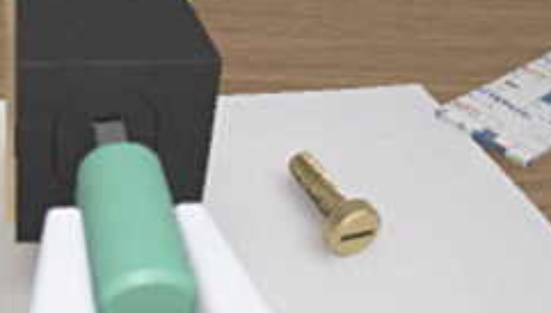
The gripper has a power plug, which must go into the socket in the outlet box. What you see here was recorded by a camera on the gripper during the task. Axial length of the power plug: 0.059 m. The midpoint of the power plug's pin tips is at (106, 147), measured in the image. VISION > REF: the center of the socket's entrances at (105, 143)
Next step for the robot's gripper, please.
It's lined up and straight, so guide it straight in.
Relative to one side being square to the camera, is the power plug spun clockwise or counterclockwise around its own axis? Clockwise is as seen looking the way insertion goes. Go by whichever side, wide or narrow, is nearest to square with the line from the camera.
Clockwise
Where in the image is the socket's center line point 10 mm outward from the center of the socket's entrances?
(110, 167)
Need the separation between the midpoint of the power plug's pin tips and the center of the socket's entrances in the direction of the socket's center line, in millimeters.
2 mm
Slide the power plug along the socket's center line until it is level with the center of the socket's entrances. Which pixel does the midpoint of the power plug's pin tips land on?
(105, 143)
